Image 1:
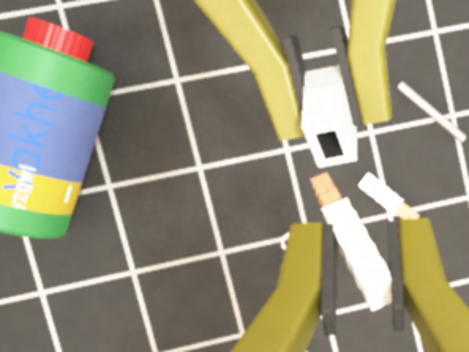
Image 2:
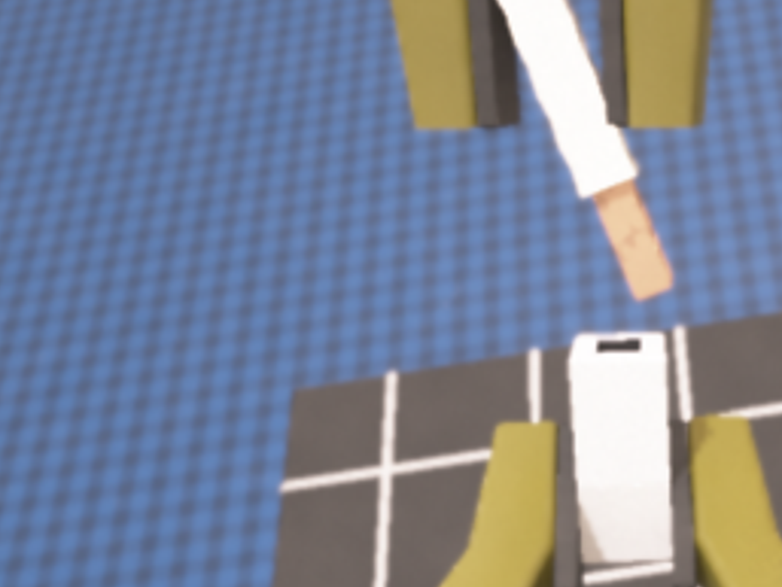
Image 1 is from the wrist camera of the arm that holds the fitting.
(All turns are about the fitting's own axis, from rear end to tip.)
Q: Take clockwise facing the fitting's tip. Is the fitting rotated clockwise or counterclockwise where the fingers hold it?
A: Clockwise
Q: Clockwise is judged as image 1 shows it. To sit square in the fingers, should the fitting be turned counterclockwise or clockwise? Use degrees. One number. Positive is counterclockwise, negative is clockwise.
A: -10
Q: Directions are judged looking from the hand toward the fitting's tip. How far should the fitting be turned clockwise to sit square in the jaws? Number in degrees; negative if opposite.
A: 10
